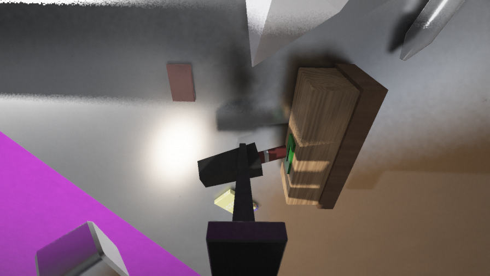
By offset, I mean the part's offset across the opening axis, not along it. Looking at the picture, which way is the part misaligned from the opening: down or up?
Up
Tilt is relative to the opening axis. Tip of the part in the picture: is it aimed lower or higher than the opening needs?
higher
